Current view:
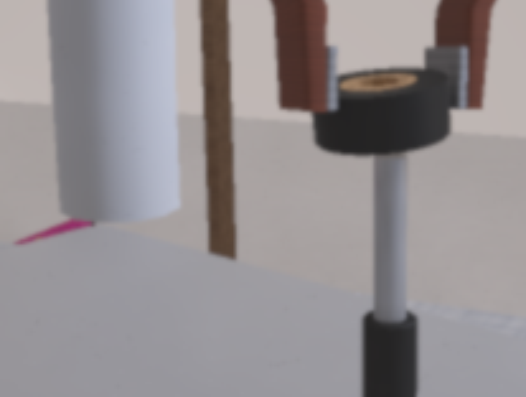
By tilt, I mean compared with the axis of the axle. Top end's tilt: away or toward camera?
toward
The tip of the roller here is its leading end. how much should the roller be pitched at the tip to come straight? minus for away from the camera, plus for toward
+2.8°
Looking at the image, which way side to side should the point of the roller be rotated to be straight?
Left
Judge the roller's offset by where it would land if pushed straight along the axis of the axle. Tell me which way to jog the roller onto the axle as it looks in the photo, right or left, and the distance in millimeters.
Right, 2.0 millimeters
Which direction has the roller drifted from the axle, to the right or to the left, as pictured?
It has drifted to the left.
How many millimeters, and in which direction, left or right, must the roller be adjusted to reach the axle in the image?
2.0 mm, right
